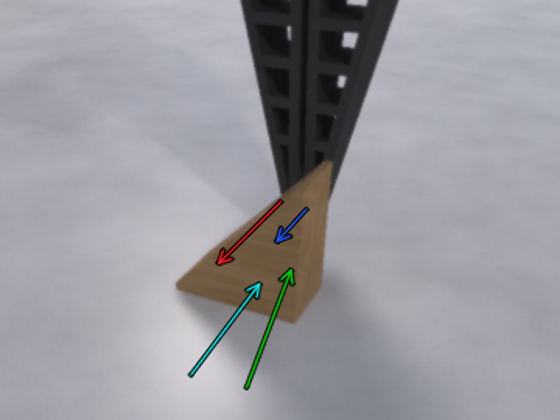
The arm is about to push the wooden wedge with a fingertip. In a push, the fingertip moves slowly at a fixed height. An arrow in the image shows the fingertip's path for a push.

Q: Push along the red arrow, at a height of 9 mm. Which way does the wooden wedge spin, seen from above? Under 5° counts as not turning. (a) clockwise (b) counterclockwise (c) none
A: b
